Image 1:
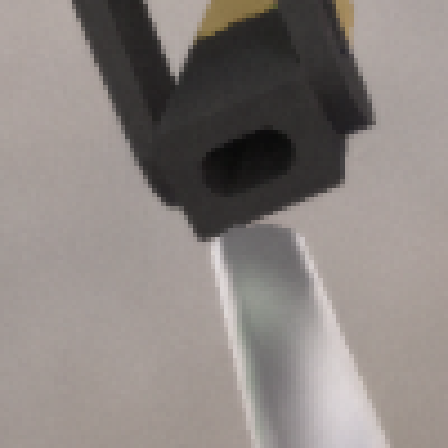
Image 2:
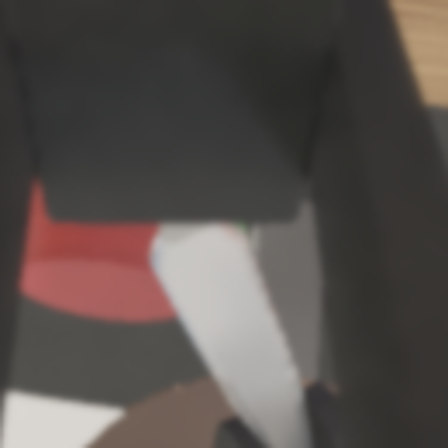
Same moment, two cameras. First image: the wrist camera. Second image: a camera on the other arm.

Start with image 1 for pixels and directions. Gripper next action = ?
Swing the gripped handle's back end 8° left and 7° to the far side, pivoting on its leading end. Twist it 24° counterclockwise, as seen from its back end. Shift the gripped handle 2.0 mm left. Then slide it straight in.
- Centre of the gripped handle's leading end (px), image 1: (254, 236)
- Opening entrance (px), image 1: (247, 162)
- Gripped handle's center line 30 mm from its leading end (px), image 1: (292, 361)
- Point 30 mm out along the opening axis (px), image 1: (219, 288)
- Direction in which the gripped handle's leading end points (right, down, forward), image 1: [-0.18, -0.21, 0.96]
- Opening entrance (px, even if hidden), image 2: (172, 147)
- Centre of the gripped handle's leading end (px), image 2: (188, 224)
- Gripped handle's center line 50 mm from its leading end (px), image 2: (267, 394)
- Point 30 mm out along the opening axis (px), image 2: (172, 299)
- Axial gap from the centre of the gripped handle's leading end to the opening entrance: 16.8 mm
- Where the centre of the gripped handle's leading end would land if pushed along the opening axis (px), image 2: (191, 126)
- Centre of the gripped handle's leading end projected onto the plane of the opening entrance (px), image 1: (266, 171)
